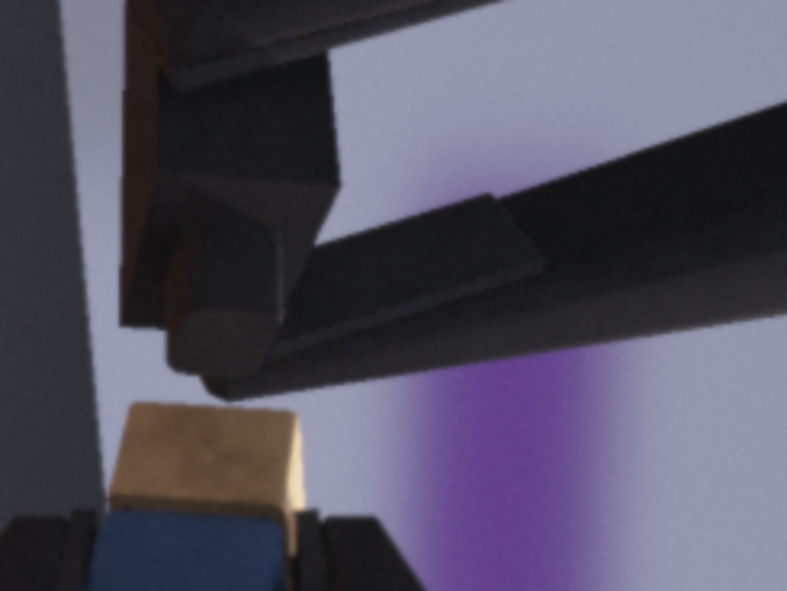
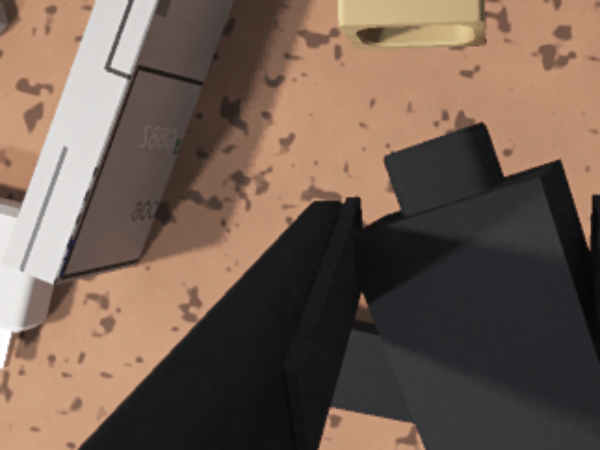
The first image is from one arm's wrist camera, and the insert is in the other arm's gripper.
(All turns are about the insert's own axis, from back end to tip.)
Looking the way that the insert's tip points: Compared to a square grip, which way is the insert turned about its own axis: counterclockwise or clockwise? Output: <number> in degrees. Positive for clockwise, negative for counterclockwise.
-15
